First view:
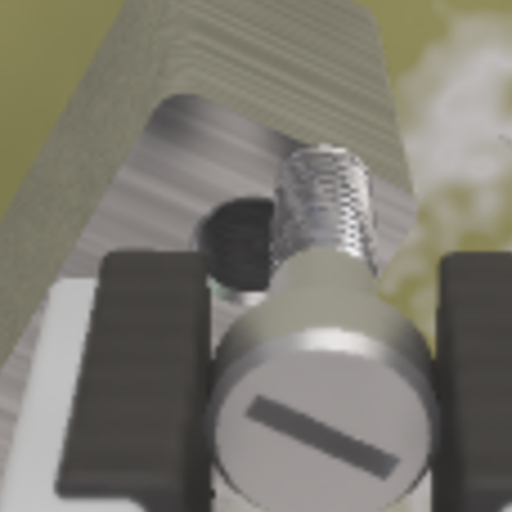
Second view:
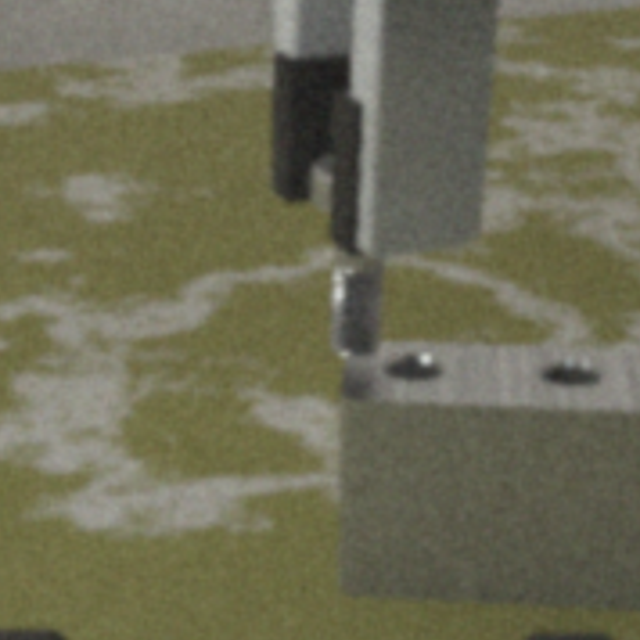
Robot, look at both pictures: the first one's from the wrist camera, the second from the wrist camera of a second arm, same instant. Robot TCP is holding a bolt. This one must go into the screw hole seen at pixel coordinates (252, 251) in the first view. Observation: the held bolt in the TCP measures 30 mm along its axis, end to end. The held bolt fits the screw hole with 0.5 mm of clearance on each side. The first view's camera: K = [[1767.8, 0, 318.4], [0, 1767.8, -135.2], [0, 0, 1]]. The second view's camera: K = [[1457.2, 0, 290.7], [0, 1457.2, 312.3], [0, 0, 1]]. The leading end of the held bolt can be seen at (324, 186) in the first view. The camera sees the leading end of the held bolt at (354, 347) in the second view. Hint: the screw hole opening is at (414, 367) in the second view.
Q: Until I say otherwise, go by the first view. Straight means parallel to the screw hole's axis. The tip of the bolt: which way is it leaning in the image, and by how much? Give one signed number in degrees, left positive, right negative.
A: -4°

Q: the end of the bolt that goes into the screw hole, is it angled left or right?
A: right

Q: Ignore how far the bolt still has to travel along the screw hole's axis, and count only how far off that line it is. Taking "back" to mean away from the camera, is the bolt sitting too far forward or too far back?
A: too far forward

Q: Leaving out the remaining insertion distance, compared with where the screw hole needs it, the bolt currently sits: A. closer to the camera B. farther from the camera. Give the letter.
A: A

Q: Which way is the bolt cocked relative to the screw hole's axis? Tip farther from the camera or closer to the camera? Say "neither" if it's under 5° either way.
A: neither

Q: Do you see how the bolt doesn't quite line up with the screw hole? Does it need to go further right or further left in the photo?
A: It needs to go further left.

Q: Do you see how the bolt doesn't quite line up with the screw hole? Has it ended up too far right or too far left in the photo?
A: It's ended up too far right.

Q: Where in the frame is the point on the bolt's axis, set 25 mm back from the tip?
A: (323, 388)

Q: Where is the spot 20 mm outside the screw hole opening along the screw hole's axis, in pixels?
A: (261, 410)

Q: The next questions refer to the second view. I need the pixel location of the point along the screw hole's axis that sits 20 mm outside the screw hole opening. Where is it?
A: (417, 245)

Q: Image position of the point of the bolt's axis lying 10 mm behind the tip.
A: (357, 289)

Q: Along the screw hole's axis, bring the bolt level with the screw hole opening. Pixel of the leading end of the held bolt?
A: (354, 362)

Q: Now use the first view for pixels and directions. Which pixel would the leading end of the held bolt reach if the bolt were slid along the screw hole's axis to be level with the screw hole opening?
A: (322, 169)
